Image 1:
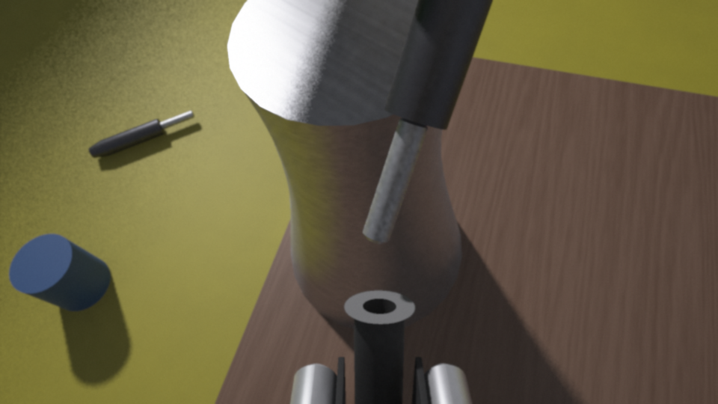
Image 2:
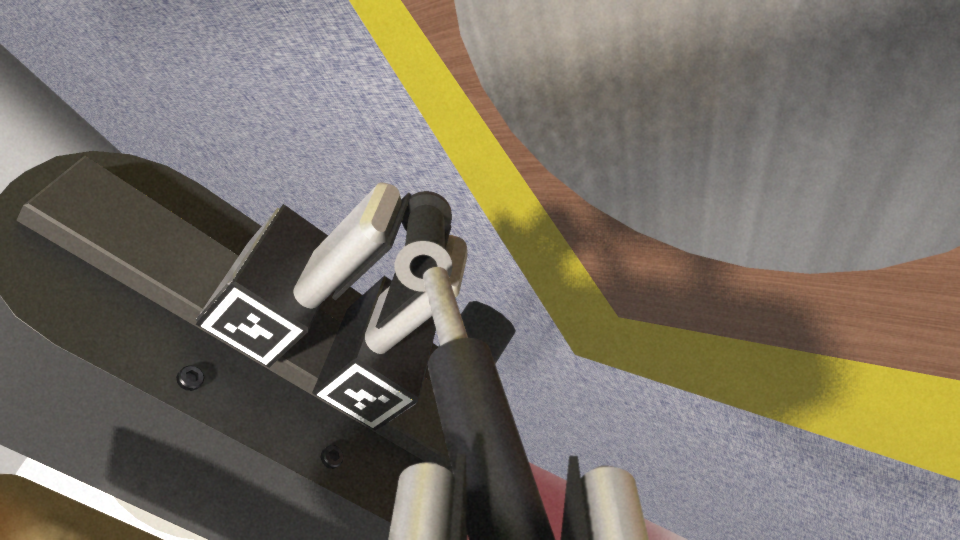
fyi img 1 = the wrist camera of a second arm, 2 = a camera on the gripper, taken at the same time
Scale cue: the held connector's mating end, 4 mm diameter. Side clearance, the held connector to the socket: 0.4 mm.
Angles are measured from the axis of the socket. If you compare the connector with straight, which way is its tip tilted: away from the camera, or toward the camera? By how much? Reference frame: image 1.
Away from the camera, 2 degrees
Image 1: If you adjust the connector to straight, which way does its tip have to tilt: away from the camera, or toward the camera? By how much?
Toward the camera, 2 degrees
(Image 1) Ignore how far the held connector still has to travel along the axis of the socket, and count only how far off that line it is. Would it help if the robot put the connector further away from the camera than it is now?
No
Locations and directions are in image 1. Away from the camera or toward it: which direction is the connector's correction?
Toward the camera.
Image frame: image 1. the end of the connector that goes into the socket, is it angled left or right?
left
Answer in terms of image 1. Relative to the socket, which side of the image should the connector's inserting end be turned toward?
Right
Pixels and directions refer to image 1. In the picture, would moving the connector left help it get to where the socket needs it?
No
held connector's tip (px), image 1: [374, 239]
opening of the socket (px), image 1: [379, 306]
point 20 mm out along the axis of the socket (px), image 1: [380, 166]
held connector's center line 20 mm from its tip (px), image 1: [420, 104]
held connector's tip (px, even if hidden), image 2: [434, 273]
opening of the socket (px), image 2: [423, 266]
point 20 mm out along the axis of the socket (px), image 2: [419, 332]
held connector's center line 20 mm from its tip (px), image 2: [462, 371]
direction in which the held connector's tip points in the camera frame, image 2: [-0.25, -0.65, 0.72]
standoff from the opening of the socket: 8.6 mm
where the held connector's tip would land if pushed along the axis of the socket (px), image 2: [435, 249]
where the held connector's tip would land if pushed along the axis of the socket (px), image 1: [374, 294]
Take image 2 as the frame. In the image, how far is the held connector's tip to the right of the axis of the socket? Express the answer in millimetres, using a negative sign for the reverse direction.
1.9
